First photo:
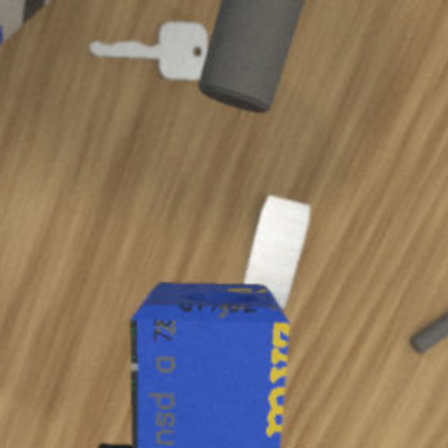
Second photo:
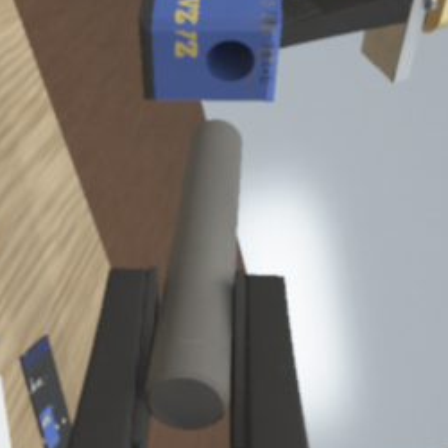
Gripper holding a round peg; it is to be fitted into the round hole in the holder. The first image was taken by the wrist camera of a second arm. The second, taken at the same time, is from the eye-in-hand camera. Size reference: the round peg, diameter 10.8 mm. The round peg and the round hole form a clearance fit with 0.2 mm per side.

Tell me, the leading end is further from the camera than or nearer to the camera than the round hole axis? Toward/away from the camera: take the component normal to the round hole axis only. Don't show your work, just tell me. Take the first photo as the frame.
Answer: Further
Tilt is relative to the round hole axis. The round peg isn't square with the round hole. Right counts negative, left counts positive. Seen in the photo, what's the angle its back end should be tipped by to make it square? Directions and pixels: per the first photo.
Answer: 16°
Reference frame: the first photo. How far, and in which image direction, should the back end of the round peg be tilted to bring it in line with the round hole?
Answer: 16° to the left
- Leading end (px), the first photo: (232, 101)
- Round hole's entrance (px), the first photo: (220, 297)
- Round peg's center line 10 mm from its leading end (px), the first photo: (256, 22)
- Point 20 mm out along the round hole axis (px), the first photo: (226, 155)
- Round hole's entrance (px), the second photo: (229, 61)
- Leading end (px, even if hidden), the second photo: (215, 142)
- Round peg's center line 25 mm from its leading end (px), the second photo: (208, 207)
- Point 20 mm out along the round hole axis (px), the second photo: (226, 121)
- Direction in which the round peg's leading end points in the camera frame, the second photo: [0.14, -0.60, 0.78]
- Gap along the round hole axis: 27.1 mm
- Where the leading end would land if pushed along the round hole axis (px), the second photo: (221, 58)
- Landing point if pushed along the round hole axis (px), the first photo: (225, 296)
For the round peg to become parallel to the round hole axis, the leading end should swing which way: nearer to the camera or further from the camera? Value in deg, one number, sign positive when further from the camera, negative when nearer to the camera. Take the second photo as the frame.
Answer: -16
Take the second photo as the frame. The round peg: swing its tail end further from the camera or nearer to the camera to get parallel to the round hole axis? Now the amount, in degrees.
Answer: 16° further
